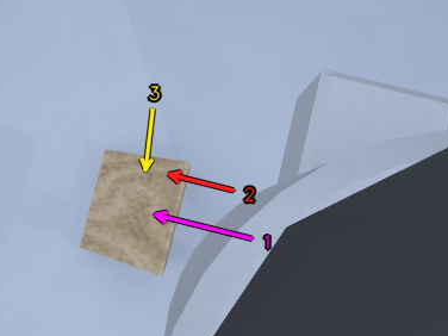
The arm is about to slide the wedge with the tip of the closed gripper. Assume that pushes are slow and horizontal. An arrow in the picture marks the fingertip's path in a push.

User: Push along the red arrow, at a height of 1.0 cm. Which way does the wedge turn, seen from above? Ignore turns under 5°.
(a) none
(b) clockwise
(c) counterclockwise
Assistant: c

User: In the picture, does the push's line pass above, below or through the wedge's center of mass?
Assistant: Above it

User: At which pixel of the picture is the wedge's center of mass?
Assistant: (145, 211)

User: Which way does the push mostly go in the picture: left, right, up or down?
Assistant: left
